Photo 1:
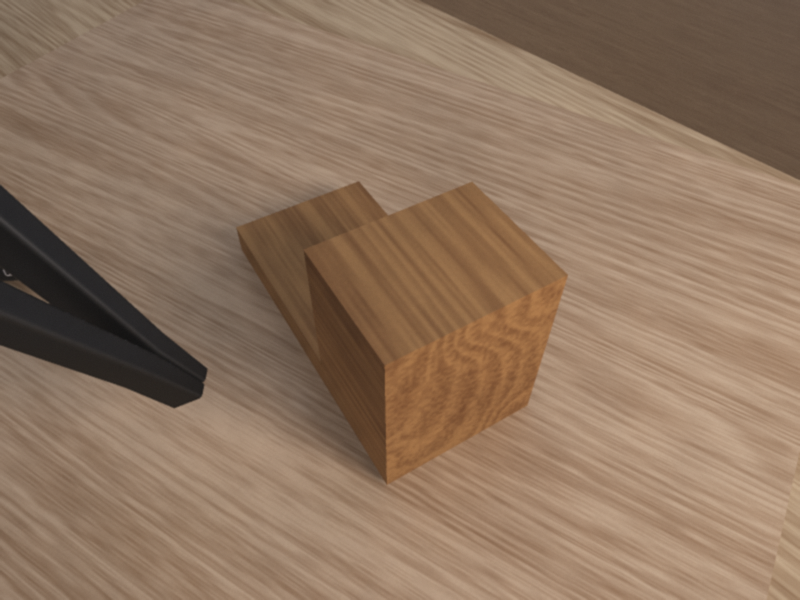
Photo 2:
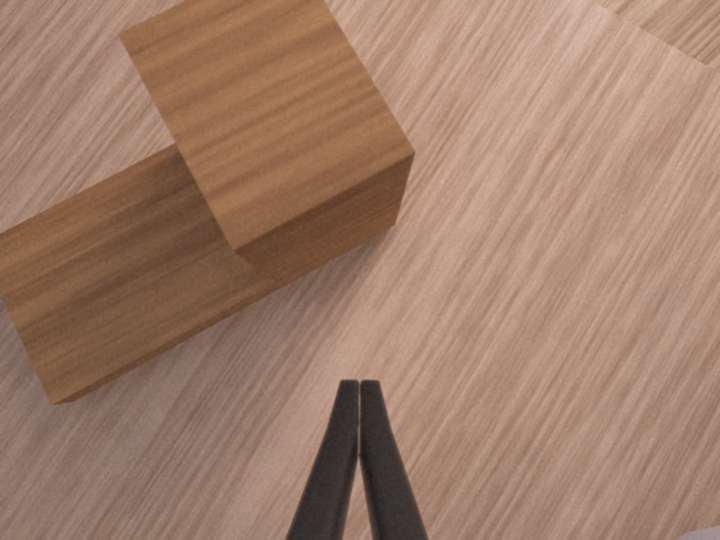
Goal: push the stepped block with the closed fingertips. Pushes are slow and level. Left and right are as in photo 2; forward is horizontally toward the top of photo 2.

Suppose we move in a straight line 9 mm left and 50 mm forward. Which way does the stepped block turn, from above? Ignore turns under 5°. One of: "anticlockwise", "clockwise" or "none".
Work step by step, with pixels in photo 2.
The push goes from (359, 398) to (322, 193).
In photo 2, it goes mostly up.
The center of mass is at (243, 182). Projected to the push's height, it's at (232, 166).
The push's line passes right of the center of mass.
Pushing up, right of the center of mass, turns it counterclockwise.
Answer: anticlockwise

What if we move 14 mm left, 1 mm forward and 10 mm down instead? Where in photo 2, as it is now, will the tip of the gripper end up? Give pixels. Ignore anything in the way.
(304, 392)

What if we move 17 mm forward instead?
(359, 326)

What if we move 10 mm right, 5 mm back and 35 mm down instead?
(391, 404)

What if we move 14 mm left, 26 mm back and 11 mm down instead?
(302, 503)

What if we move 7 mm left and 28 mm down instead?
(336, 389)
